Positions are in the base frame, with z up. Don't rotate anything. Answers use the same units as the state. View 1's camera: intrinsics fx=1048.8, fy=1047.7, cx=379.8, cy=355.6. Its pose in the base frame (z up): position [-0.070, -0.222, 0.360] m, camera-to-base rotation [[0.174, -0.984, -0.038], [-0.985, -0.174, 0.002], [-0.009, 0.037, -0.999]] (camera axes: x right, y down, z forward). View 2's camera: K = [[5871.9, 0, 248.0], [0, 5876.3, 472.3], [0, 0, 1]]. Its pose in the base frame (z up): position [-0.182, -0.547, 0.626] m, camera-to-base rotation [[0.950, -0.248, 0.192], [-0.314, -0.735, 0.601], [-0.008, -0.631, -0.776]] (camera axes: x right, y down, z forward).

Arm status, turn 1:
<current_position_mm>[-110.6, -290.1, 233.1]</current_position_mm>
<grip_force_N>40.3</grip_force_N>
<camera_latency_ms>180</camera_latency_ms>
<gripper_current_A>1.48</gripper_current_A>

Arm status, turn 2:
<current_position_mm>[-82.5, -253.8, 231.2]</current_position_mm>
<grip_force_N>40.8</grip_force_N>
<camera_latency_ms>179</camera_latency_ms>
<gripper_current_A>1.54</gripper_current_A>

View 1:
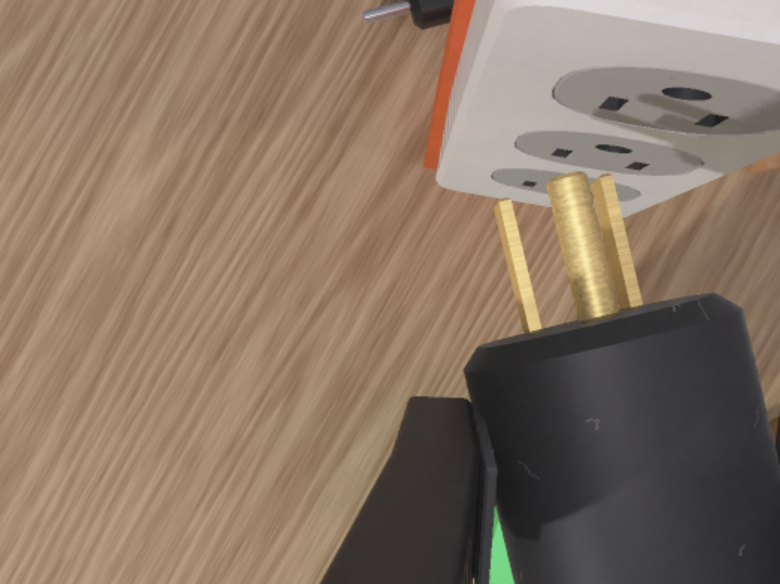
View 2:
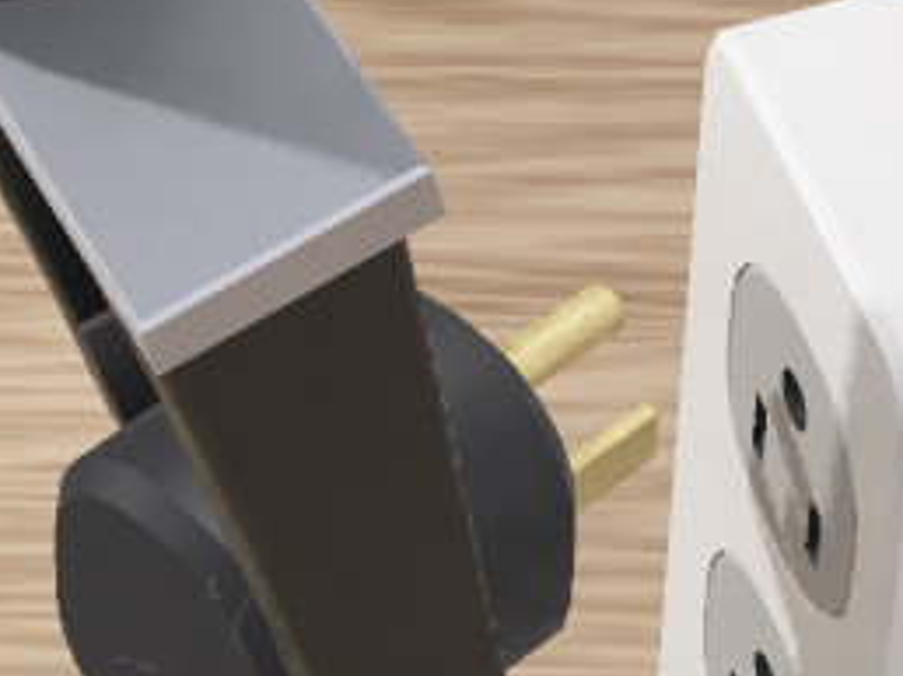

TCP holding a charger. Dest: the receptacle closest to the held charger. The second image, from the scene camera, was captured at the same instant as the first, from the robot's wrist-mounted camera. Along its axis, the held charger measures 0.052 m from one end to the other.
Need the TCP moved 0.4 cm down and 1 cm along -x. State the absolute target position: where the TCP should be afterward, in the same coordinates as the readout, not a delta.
[-92.5, -253.8, 227.2]
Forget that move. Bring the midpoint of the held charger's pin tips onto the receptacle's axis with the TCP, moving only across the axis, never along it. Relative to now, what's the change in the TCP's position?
[0.1, -12.7, -3.2]
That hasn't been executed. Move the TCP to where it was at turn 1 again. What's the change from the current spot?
[-28.1, -36.3, 1.9]
